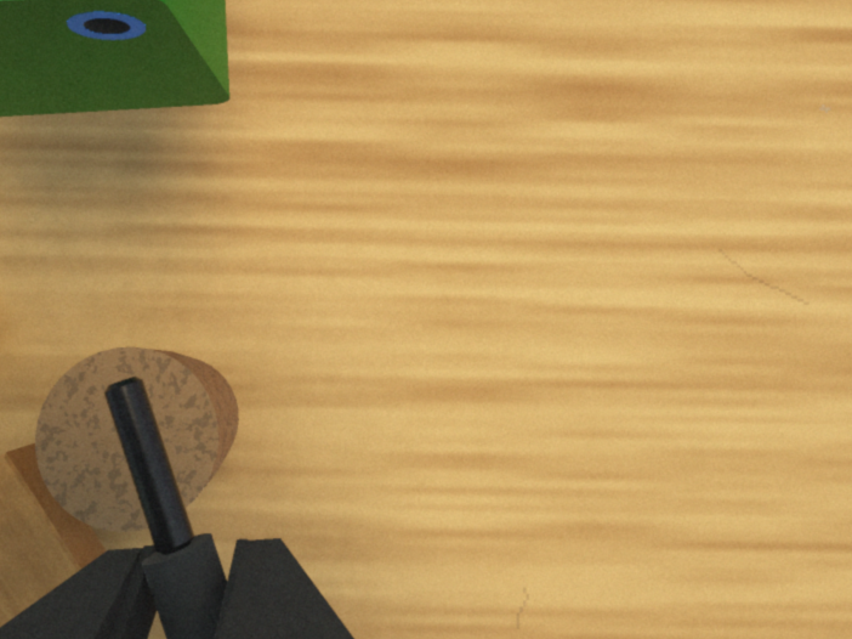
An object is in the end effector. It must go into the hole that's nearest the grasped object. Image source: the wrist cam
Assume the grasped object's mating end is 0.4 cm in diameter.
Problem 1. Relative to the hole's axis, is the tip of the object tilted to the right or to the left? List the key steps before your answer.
Tip at [121, 380]
20 mm back along its center line: [183, 567]
If it were straight, that would be at [128, 580]
The difference has a component of 55.6 px to the right
At about 10.42 px/mm, that's 55.6 / 10.42 = 5.3 mm
Its rear end leans asin(5.3 / 20) = 15° that way, so its tip points to the left
Final answer: Left
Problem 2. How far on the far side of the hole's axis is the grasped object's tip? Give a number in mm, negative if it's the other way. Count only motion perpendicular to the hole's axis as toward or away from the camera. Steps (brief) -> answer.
Tip at [121, 380], hole at [107, 26]
Gap along the axis ≈ 37.2 mm
Pushed straight in, it lands at [109, 29]
Its miss has a component of 2.7 px further from the camera
Scale that way ≈ 3.46 px/mm
Offset = 2.7 / 3.46 = 0.8 mm
Final answer: 0.8
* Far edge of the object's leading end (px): [121, 380]
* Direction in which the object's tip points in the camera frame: [-0.33, -0.94, 0.04]
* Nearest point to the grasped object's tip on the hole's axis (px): [118, 381]
